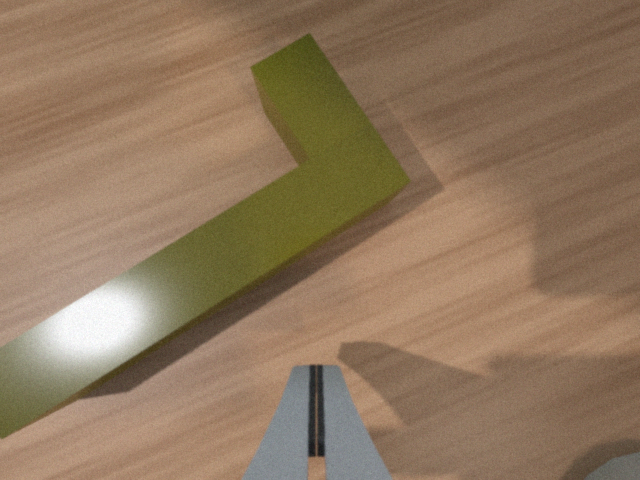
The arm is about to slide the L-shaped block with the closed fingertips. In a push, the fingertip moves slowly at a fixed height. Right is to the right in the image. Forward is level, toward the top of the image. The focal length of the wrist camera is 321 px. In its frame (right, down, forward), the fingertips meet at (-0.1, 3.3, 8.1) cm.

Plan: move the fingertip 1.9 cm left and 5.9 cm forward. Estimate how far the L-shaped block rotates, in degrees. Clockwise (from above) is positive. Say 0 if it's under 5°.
-27

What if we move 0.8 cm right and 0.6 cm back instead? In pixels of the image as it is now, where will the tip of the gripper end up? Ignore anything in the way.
(349, 398)
